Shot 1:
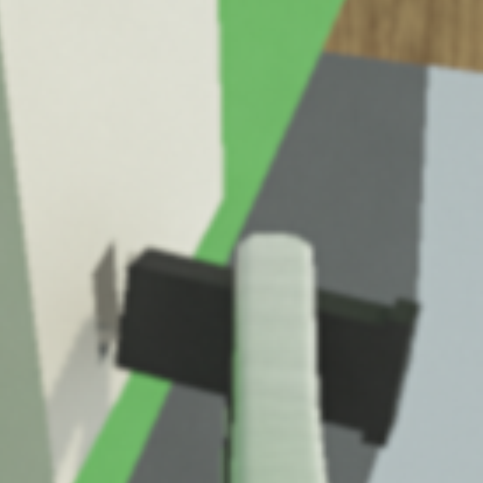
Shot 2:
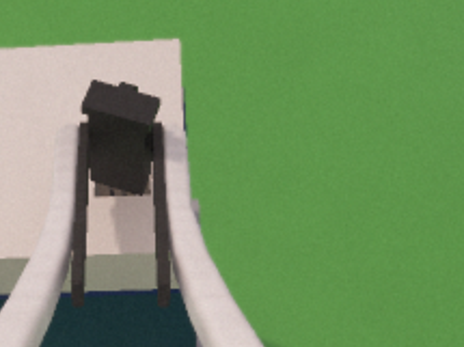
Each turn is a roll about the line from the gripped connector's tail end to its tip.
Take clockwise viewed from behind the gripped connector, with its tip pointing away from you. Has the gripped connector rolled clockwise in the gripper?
Yes
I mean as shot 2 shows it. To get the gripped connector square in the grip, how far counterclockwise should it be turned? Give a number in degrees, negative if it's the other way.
19
